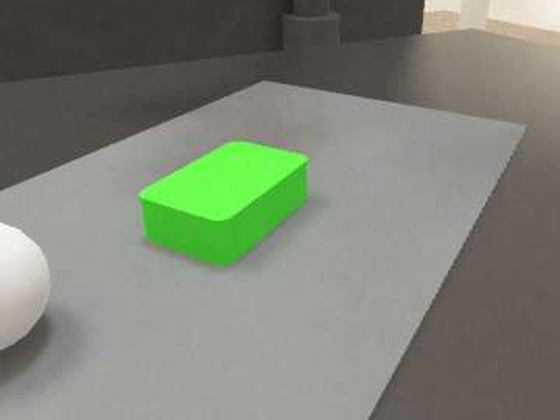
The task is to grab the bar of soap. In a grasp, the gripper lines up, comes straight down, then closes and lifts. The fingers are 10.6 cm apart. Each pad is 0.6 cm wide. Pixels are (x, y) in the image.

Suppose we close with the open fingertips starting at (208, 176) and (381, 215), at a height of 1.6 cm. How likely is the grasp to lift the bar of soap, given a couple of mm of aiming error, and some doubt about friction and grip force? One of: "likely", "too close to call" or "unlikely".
unlikely
